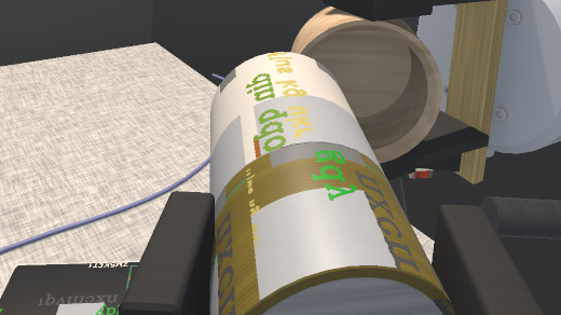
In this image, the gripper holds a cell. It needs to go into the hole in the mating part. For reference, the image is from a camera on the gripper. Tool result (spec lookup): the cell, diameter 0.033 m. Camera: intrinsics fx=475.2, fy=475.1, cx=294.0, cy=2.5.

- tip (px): (277, 111)
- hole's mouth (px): (364, 95)
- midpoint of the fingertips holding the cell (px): (322, 264)
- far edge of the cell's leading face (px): (283, 166)
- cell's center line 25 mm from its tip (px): (294, 179)
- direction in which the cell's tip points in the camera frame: [-0.16, -0.32, 0.93]
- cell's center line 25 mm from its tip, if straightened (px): (270, 167)
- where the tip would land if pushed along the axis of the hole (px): (280, 92)
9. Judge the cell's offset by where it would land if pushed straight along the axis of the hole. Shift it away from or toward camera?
Away
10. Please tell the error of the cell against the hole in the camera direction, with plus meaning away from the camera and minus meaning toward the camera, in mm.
-2.9 mm
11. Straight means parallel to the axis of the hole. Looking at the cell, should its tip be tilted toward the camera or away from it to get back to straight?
away
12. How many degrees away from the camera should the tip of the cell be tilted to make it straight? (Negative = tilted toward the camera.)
8.1°
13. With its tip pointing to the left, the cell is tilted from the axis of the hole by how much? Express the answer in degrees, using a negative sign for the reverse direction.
9.9
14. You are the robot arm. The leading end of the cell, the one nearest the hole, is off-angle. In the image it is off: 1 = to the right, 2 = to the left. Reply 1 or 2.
2
